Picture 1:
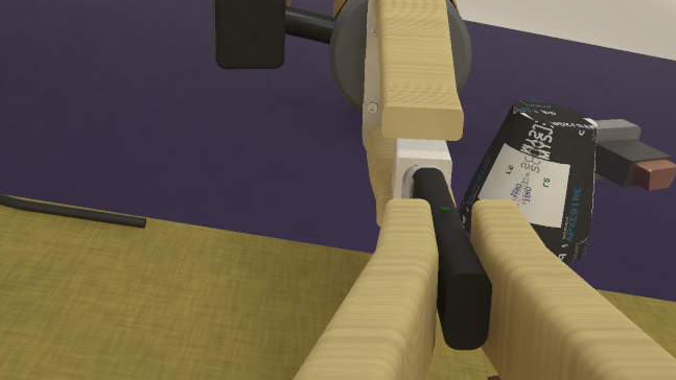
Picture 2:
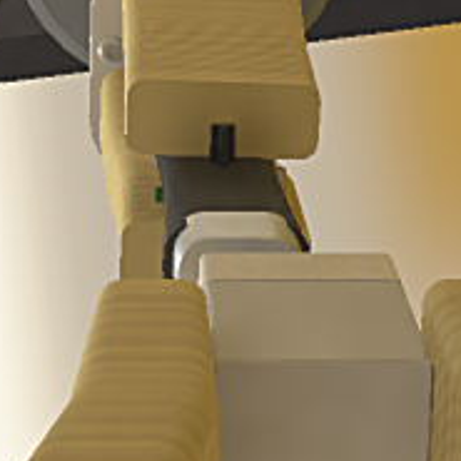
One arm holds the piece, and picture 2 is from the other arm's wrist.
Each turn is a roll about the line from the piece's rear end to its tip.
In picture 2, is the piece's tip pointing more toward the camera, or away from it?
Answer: toward
